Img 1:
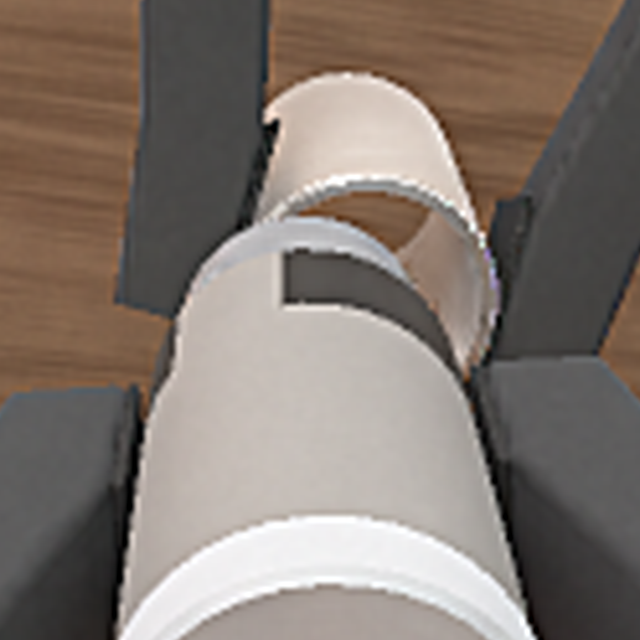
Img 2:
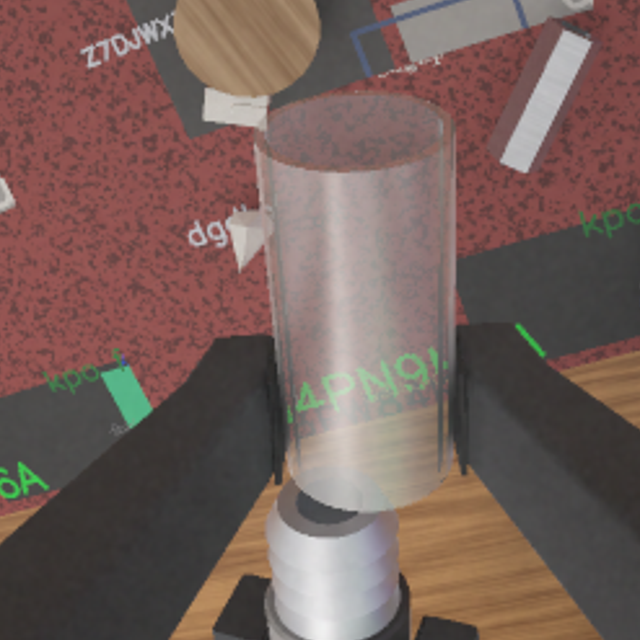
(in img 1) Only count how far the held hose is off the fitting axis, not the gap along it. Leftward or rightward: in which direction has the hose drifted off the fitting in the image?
Rightward
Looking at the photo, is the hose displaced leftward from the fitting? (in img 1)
No
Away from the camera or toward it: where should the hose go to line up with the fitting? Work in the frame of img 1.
Toward it
